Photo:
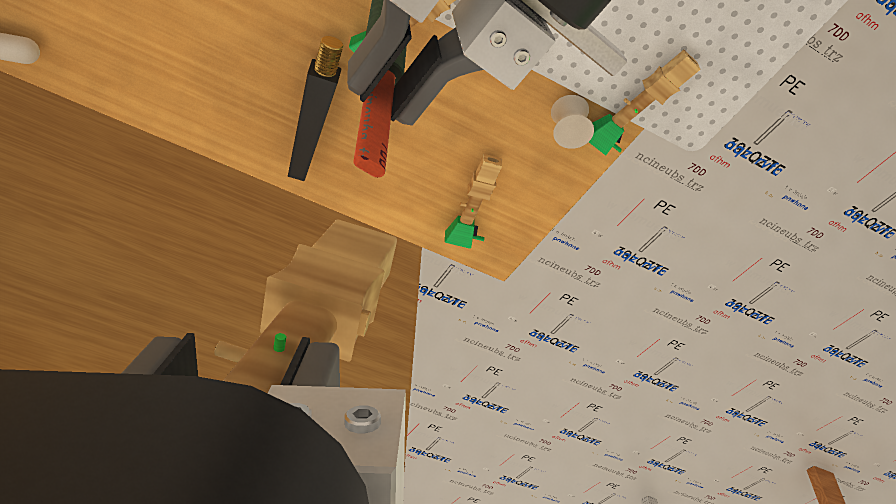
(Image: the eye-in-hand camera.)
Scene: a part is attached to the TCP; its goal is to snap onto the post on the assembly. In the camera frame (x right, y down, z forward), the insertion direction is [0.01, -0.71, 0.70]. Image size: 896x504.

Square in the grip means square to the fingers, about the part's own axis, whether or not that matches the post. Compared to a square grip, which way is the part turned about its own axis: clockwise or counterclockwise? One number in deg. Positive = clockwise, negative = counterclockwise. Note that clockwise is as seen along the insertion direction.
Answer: 12
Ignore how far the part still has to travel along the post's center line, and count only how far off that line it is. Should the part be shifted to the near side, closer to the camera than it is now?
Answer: Yes
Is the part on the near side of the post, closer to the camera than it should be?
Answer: No
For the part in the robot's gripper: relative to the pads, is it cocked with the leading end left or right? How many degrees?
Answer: right, 10°
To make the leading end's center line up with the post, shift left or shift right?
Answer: left
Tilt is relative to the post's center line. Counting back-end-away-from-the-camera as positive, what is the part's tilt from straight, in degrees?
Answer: -18 degrees
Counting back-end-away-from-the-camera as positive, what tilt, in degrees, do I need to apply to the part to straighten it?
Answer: 18 degrees
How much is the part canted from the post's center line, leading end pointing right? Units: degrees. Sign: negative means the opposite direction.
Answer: 14
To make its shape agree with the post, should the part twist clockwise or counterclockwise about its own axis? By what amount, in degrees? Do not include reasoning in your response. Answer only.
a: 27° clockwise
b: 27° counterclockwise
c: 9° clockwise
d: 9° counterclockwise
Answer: a
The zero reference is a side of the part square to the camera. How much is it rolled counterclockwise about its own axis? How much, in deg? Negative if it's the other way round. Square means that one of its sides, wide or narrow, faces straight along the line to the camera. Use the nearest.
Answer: 22
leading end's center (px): (362, 247)
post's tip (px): (369, 169)
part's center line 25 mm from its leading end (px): (326, 296)
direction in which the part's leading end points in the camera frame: [0.19, -0.41, 0.89]
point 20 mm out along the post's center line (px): (361, 224)
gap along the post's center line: 18 mm
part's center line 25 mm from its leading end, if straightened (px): (352, 330)
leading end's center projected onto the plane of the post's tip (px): (369, 197)
